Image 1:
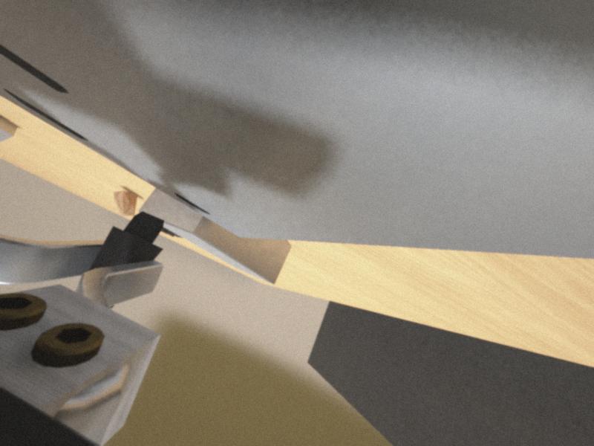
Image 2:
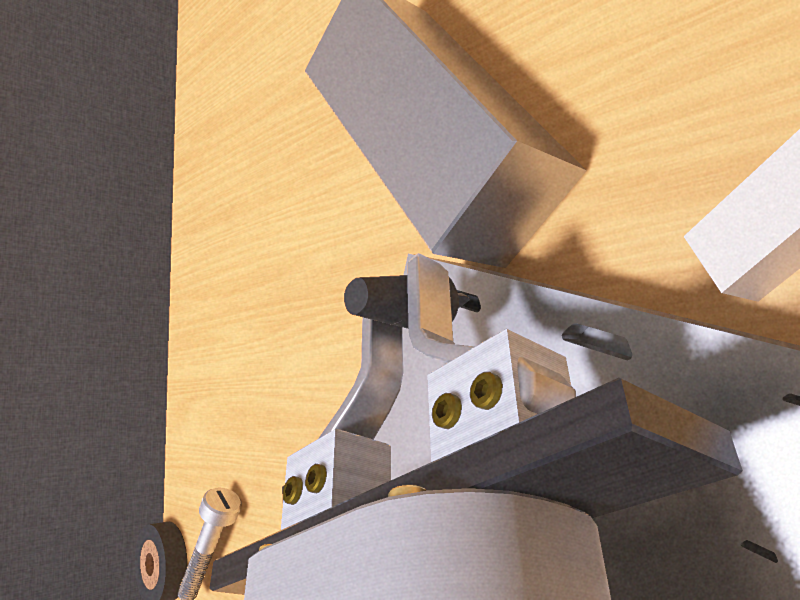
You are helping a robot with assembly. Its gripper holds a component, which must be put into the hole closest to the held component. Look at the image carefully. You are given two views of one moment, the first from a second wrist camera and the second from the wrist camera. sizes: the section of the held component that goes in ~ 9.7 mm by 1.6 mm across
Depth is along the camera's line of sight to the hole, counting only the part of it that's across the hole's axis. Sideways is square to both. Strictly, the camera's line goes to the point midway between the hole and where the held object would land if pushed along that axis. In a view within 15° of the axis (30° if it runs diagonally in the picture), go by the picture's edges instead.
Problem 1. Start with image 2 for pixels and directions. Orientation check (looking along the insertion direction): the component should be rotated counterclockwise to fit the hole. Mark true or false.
False
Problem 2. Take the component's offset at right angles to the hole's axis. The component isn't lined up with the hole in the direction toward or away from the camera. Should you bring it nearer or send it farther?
Farther
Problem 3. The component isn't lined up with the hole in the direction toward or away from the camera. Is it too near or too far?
Too near
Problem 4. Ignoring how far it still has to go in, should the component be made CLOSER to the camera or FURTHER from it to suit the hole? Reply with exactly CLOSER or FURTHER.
FURTHER
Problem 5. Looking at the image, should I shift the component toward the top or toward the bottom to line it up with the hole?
Shift it toward the top of the image.
